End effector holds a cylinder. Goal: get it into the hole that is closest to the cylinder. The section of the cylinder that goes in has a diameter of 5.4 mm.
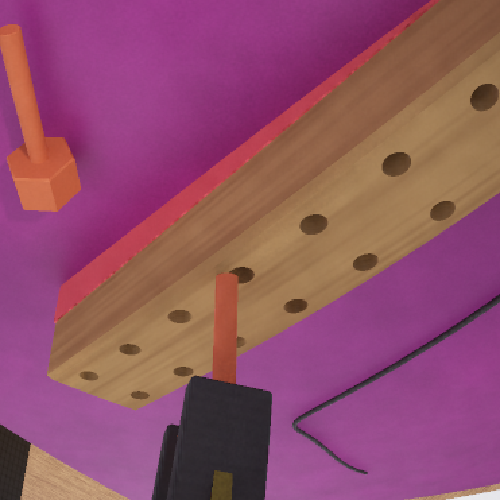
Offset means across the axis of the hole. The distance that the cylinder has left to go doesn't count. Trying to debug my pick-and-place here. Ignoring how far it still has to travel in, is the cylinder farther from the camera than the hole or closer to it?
Closer
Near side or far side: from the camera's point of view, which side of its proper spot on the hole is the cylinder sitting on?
Near side
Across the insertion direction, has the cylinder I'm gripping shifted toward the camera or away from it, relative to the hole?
It has shifted toward the camera.
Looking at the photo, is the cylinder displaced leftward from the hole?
Yes
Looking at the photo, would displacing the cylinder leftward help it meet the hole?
No
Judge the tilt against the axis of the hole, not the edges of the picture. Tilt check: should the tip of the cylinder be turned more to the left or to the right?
left
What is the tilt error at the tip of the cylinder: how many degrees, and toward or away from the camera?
15° toward the camera
